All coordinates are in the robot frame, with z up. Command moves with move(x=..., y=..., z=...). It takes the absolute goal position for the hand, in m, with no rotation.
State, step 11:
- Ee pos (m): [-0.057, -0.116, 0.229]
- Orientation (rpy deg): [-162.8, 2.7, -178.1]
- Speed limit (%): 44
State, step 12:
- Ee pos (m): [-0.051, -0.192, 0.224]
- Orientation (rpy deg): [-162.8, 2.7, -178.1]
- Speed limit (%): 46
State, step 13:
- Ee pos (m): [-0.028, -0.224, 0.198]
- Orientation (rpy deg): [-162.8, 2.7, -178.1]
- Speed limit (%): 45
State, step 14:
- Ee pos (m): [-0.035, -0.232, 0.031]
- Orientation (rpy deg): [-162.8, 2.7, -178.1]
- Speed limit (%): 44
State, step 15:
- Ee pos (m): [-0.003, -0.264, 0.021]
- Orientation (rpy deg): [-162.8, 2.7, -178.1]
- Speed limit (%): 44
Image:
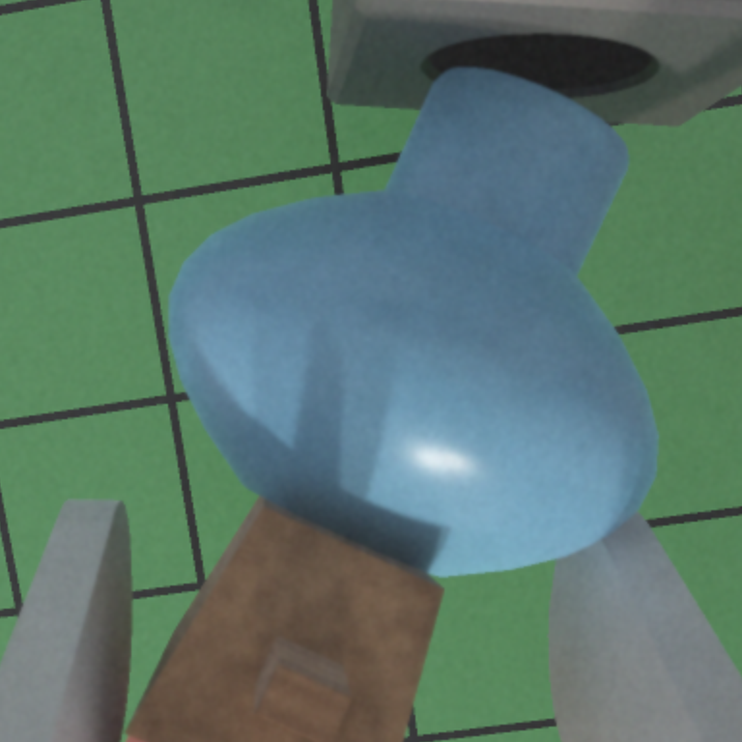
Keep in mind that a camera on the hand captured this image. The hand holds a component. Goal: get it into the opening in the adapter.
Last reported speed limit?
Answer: 44%
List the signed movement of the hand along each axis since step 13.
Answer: [0.025, -0.040, -0.177]
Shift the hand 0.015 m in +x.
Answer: move(x=0.012, y=-0.264, z=0.021)
